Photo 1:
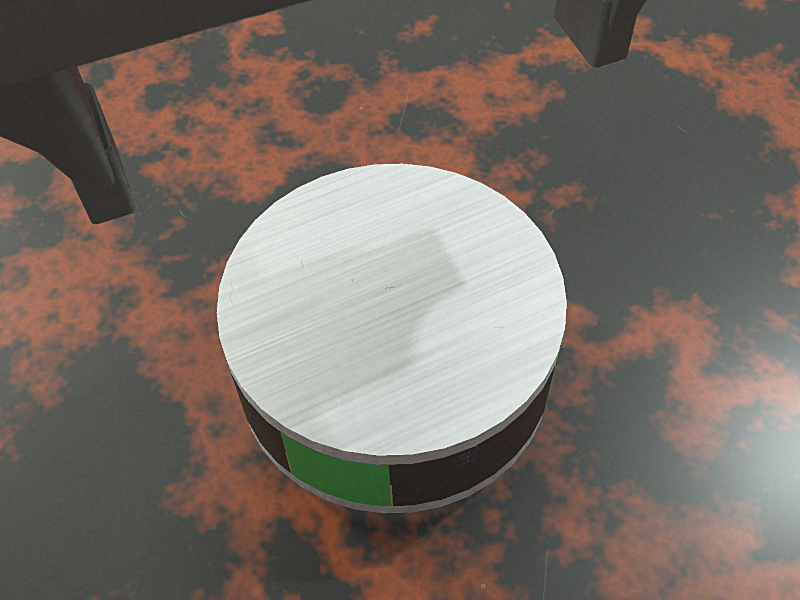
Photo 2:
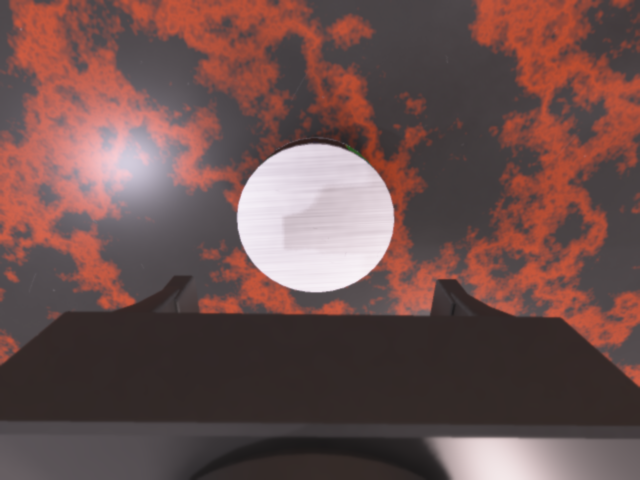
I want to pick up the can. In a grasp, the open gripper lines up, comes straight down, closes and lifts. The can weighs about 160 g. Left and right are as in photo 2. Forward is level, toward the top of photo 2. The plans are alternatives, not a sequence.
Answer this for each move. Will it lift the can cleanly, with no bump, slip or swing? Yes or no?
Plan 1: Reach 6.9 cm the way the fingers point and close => Yes
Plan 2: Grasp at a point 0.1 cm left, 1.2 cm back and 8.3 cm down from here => Yes
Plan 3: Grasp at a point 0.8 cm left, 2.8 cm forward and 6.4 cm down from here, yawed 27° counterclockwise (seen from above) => Yes
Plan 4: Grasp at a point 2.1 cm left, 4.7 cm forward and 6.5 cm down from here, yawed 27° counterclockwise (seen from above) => No
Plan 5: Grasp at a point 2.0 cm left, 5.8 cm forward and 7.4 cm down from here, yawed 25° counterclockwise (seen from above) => No
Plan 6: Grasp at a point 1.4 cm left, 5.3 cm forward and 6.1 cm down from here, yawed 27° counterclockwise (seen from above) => No
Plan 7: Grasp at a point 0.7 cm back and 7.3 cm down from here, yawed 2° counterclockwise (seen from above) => Yes
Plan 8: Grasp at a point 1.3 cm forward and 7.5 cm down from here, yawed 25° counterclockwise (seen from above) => Yes
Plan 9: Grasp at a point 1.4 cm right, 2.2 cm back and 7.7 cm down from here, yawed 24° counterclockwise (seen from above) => No
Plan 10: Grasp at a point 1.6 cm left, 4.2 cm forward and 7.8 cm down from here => No
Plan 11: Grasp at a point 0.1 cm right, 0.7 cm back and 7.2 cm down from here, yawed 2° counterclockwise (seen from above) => Yes
